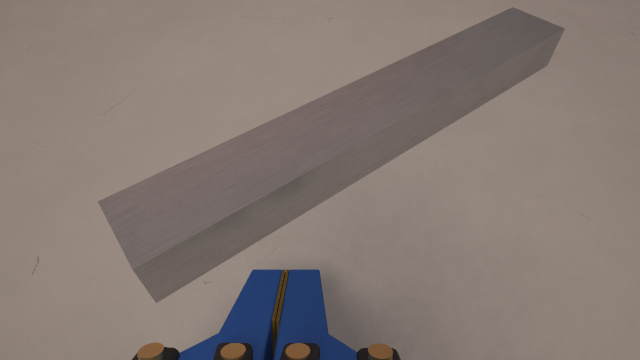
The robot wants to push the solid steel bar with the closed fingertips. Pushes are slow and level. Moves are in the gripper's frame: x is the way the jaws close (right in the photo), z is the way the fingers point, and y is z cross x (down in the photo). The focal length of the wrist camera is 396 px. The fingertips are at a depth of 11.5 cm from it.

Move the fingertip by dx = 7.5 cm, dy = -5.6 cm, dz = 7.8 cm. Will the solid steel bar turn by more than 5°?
No

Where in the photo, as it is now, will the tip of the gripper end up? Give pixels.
(464, 98)
